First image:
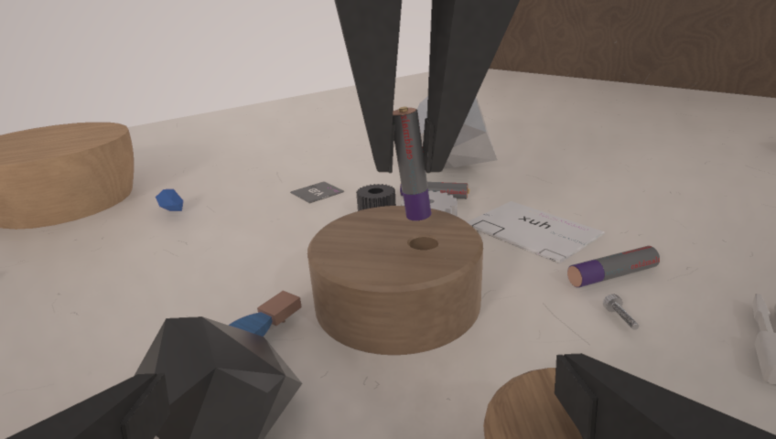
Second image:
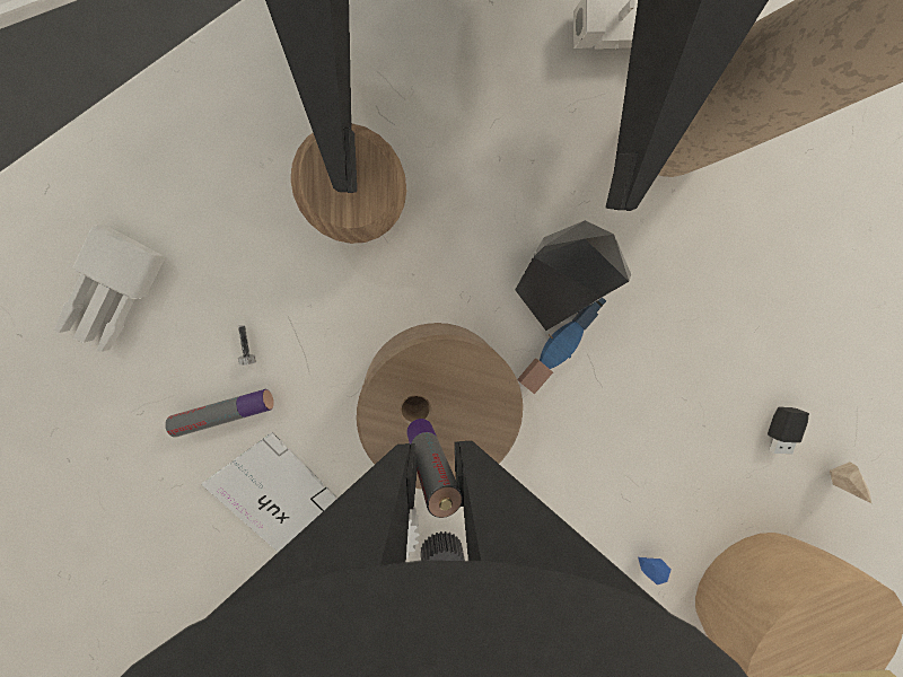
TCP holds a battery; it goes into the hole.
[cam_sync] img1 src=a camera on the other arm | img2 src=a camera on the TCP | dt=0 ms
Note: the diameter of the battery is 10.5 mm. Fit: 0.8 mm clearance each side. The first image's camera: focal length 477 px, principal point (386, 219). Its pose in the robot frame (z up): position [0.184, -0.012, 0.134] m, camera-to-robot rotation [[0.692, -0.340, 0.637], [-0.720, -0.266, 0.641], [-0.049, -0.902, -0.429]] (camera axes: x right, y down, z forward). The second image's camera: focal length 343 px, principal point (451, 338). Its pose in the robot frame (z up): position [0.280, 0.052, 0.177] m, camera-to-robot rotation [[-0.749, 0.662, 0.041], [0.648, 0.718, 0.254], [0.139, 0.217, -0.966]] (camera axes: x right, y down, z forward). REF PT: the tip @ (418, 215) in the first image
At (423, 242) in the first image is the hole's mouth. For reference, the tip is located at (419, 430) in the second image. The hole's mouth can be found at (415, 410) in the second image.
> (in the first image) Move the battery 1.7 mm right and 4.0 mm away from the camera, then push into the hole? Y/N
No. That move goes the wrong way. Tilt the battery's tail end 6.4° right, pivoting on its tip. Move the battery 1.7 mm right and 4.0 mm towards the camera. Then guide it straight in.
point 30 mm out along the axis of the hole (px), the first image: (422, 173)
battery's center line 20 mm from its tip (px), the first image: (412, 170)
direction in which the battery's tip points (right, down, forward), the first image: [0.16, 0.88, 0.44]
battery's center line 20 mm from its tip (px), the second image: (429, 456)
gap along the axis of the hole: 10.3 mm
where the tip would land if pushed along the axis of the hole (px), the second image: (418, 419)
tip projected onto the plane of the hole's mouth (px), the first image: (419, 237)
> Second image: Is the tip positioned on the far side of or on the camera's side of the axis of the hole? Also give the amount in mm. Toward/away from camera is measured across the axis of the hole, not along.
4.3 mm to the far side
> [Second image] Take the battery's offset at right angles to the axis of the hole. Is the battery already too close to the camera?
No
